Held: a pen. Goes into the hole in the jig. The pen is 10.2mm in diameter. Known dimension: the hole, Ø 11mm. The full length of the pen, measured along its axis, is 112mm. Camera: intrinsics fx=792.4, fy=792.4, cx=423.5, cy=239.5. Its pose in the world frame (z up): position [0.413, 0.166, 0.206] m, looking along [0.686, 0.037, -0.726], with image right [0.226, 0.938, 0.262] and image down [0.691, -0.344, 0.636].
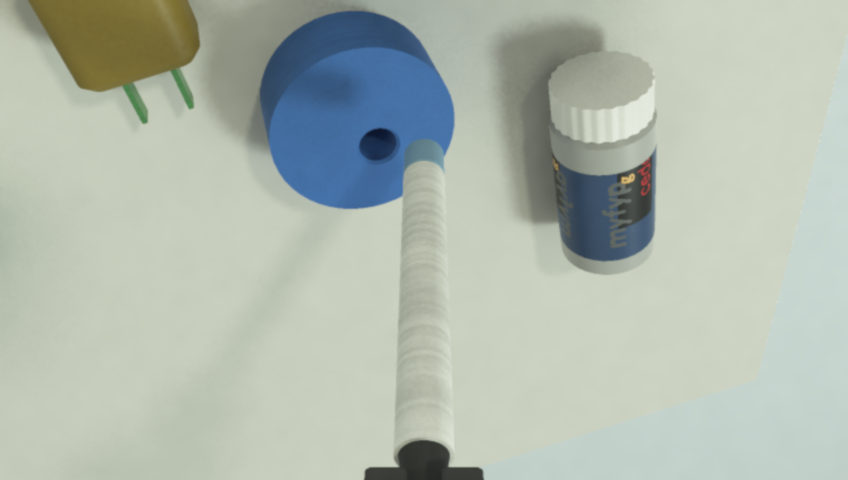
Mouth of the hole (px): (378, 146)
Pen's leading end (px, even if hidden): (423, 153)
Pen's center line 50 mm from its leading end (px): (423, 284)
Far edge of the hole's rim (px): (385, 160)
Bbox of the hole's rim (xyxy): [359, 129, 397, 162]
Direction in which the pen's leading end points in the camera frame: [0.00, -0.63, 0.78]
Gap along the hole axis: 22 mm
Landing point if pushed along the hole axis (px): (403, 109)
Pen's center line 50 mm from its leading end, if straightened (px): (486, 285)
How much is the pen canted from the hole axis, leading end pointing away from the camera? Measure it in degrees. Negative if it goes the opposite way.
7
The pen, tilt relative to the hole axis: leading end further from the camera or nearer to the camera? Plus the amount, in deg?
Further, 7 degrees
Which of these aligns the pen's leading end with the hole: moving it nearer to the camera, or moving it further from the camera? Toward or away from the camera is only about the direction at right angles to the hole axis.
Further
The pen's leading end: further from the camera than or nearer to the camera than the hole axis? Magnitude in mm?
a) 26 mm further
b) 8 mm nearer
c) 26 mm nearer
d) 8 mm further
b
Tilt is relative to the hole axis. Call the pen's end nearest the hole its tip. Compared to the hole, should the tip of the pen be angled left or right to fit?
Left.
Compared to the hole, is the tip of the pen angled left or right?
Right.
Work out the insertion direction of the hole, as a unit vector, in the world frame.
[0.00, 0.00, -1.00]
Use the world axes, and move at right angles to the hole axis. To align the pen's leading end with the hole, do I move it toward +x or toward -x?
+x
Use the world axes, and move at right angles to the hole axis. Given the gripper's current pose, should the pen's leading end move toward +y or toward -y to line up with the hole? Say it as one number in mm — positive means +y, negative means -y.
-10
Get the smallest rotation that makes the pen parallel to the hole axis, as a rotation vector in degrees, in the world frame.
[-14, 6, 0]
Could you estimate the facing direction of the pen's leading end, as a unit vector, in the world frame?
[0.10, 0.24, -0.96]
